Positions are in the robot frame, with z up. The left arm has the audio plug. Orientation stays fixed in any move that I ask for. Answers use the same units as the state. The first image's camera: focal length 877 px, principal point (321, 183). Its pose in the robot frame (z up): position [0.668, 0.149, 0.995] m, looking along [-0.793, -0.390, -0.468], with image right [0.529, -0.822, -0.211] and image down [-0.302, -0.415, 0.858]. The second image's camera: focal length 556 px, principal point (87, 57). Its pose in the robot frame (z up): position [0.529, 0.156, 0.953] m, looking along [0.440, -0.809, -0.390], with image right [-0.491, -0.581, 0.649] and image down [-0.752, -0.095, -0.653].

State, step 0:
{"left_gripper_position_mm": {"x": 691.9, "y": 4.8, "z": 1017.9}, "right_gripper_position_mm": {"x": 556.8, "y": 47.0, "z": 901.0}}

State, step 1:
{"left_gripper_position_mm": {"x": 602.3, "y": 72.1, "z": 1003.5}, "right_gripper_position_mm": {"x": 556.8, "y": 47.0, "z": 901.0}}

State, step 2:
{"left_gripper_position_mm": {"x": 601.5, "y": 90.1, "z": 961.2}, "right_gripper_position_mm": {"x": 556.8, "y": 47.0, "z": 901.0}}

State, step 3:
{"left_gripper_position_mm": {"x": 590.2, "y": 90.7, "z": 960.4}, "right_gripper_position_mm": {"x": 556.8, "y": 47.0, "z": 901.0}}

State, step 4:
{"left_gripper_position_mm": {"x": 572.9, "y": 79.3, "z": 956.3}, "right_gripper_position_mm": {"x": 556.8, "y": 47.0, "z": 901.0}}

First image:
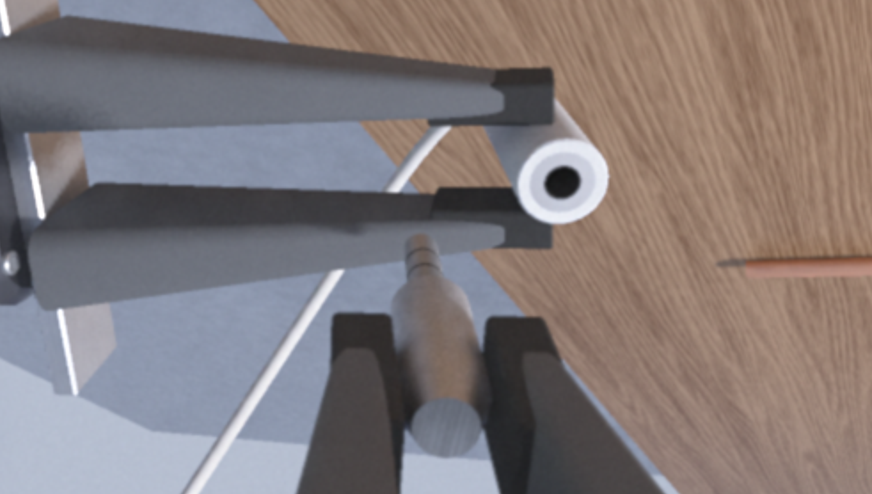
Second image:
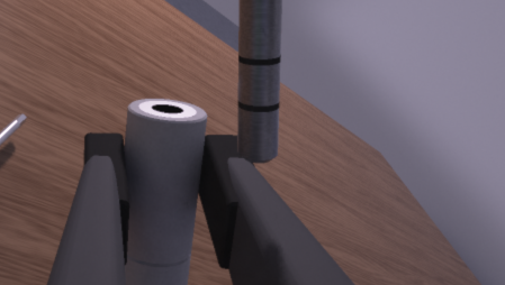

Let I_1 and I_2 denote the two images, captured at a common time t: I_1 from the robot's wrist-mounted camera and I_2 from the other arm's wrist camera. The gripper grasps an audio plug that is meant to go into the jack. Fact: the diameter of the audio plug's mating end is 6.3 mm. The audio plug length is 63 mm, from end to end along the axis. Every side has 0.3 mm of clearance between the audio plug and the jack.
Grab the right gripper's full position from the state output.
{"x": 556.8, "y": 47.0, "z": 901.0}
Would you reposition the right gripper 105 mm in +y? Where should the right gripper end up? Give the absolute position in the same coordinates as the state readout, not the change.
{"x": 556.8, "y": 152.0, "z": 901.0}
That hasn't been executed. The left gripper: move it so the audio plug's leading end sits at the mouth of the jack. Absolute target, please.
{"x": 593.9, "y": 65.4, "z": 942.7}
